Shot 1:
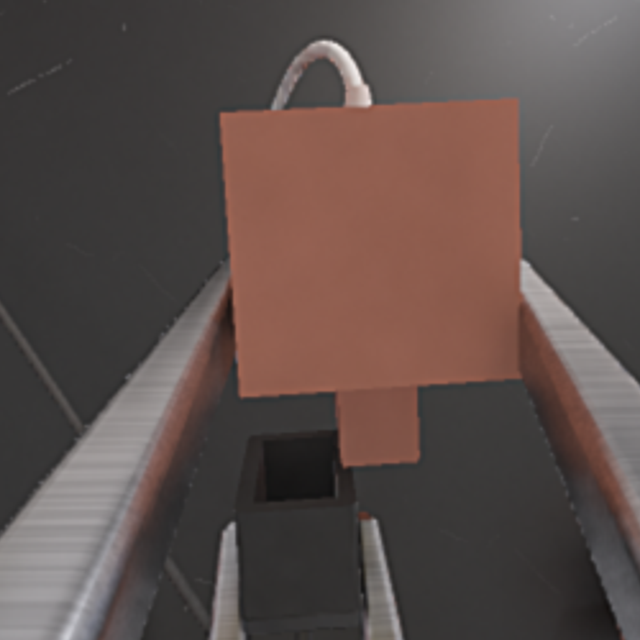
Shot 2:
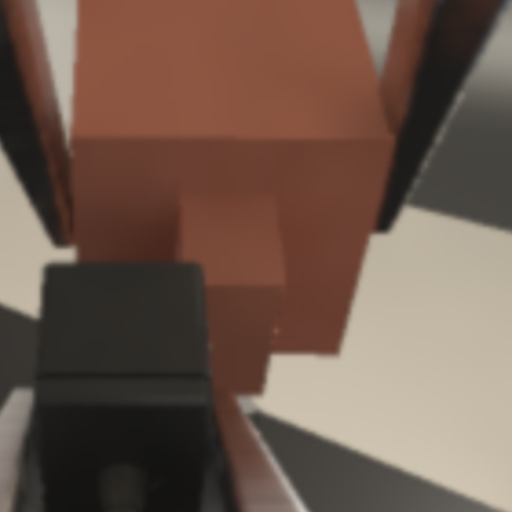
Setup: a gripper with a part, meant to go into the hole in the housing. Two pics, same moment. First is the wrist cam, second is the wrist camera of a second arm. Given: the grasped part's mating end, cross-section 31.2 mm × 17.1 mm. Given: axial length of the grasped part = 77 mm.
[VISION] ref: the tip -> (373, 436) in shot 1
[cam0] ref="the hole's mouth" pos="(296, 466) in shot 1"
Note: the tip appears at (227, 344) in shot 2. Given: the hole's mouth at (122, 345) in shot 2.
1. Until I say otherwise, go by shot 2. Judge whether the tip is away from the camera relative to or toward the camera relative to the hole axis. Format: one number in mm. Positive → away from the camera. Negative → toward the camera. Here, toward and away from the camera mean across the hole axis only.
6

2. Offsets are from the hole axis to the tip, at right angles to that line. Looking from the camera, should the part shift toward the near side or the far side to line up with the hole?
Near side

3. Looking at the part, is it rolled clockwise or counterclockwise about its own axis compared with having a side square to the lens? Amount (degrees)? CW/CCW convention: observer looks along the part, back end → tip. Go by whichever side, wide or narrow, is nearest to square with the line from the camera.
Counterclockwise, 8°

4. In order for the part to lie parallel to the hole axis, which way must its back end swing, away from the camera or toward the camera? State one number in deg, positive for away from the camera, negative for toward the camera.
0

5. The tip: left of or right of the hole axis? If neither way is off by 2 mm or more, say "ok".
Right

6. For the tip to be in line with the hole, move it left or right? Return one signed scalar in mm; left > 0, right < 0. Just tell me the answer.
18

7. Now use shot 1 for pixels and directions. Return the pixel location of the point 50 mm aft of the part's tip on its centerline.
(364, 230)

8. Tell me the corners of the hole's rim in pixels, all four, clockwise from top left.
(262, 440), (332, 435), (337, 497), (252, 503)

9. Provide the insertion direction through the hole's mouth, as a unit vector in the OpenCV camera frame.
[0.05, 0.99, 0.12]

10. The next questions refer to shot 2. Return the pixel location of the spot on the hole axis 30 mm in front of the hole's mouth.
(122, 229)

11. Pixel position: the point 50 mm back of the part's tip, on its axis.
(211, 167)

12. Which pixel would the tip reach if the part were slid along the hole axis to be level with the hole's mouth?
(229, 361)

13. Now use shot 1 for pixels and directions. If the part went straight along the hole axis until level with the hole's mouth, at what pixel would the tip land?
(374, 452)
